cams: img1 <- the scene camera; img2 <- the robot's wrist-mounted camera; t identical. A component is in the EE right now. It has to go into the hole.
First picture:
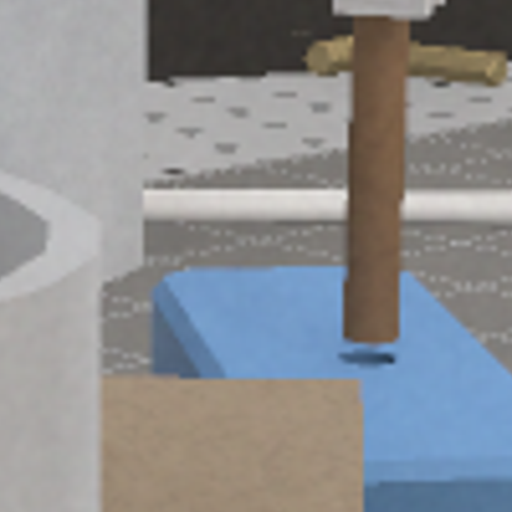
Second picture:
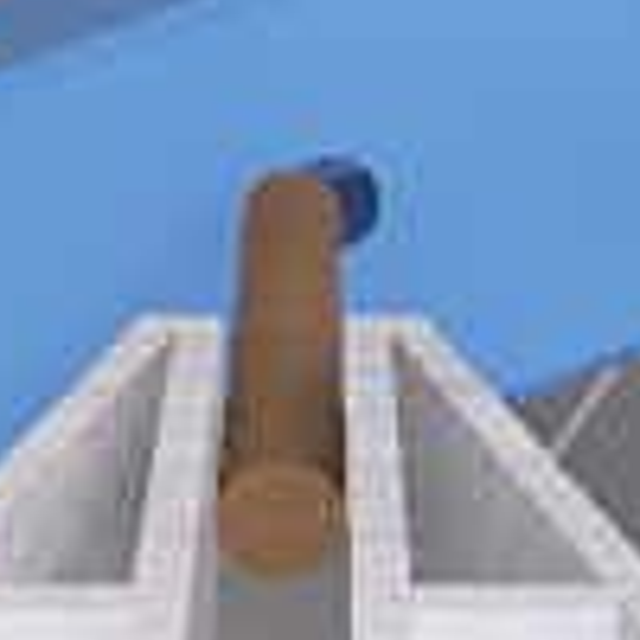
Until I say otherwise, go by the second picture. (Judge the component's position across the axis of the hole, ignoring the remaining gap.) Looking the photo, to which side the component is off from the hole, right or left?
Left
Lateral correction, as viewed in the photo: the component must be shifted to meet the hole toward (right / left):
Right
